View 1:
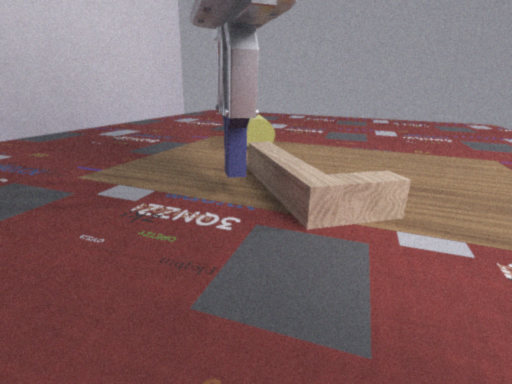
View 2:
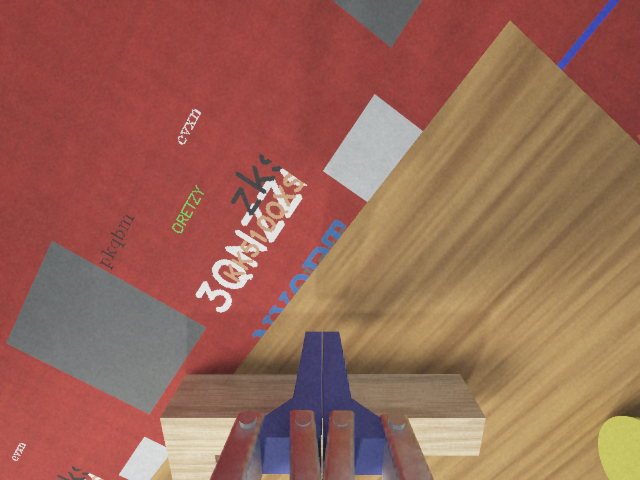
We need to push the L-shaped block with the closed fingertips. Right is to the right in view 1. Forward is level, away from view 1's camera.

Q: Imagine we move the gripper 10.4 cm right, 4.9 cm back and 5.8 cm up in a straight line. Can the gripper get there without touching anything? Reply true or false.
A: true
